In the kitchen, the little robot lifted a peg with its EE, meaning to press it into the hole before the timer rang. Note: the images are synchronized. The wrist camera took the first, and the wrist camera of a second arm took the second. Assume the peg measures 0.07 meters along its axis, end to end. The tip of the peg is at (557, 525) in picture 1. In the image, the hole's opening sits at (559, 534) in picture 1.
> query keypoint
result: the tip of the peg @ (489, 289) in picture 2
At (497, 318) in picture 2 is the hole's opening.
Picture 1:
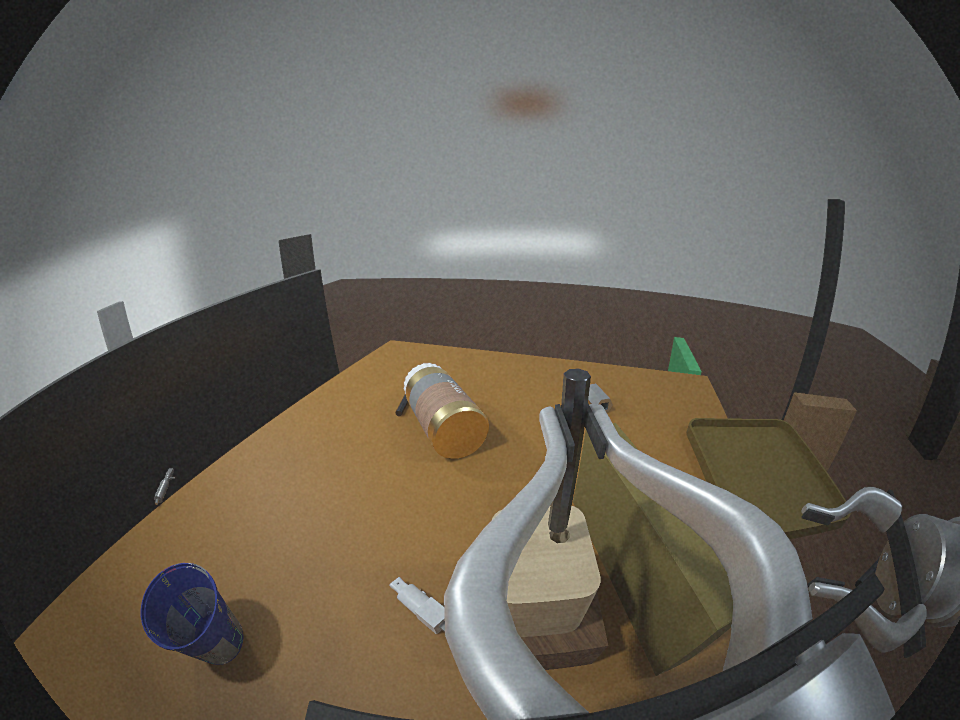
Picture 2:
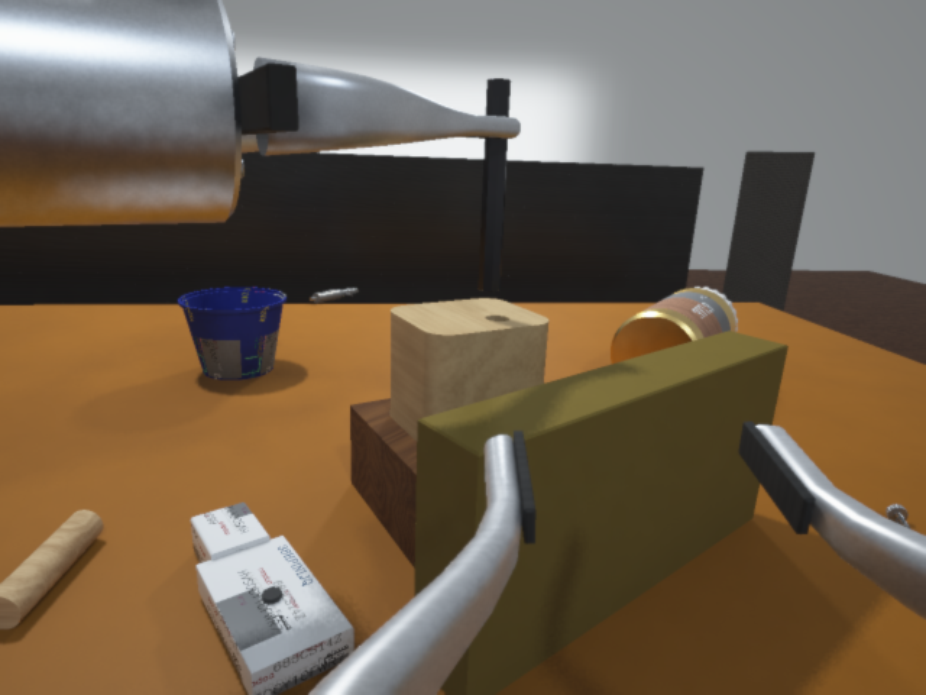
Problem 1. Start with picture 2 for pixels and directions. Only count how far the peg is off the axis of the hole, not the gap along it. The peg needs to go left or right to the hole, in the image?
Right
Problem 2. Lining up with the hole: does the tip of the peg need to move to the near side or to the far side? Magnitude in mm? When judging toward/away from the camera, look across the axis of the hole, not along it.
0.8 mm to the near side
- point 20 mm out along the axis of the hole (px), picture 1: (565, 506)
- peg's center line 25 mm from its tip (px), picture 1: (564, 484)
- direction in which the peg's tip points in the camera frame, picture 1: [0.05, 0.91, 0.41]
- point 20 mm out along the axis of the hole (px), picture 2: (500, 264)
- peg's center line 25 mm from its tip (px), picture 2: (492, 219)
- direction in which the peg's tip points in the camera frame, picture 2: [-0.03, 0.96, 0.29]
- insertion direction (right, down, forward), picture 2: [-0.04, 0.95, 0.30]
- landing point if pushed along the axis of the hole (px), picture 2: (487, 317)
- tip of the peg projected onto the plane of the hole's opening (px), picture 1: (554, 540)
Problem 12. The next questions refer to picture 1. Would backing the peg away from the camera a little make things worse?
No
